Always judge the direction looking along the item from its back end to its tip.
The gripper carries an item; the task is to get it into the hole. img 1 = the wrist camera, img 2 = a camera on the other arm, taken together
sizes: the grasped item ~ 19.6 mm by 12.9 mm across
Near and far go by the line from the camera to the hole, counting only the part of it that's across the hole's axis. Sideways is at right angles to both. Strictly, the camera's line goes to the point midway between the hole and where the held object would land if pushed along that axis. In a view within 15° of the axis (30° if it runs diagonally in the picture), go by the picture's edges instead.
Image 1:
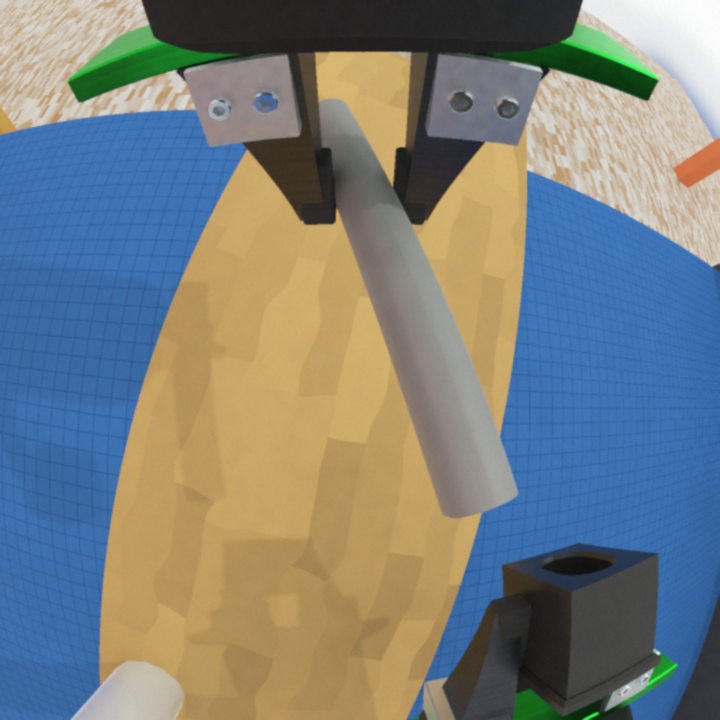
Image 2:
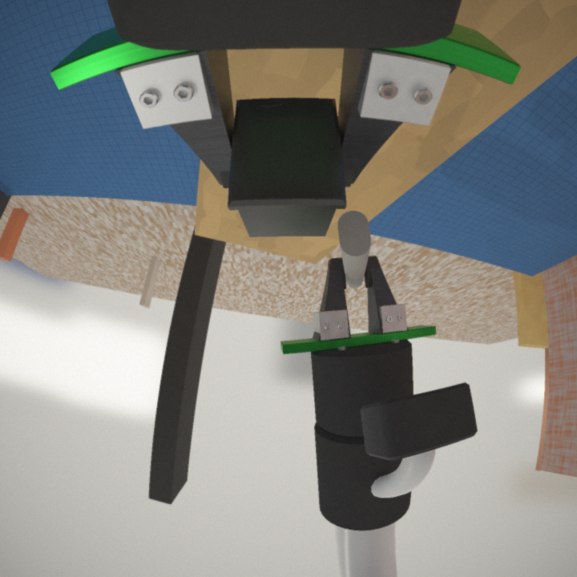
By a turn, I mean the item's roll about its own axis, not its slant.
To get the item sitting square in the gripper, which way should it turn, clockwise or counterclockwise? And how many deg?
clockwise, 0.5°
